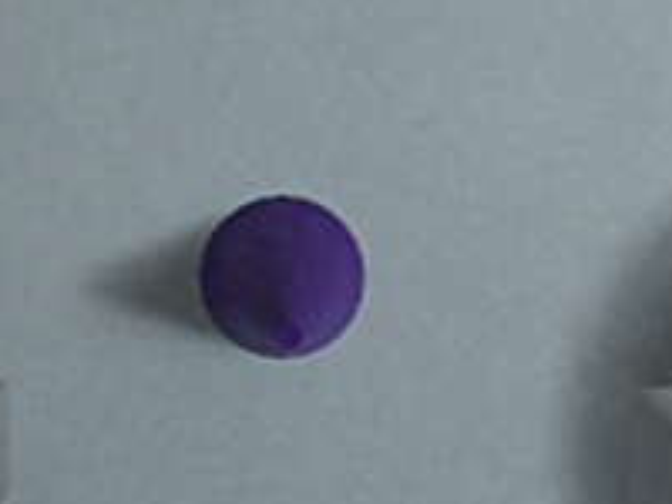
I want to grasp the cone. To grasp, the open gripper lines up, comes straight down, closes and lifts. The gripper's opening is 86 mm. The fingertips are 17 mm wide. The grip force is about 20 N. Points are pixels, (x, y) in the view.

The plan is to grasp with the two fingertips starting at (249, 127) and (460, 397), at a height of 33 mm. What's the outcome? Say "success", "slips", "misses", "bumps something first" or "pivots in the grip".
misses
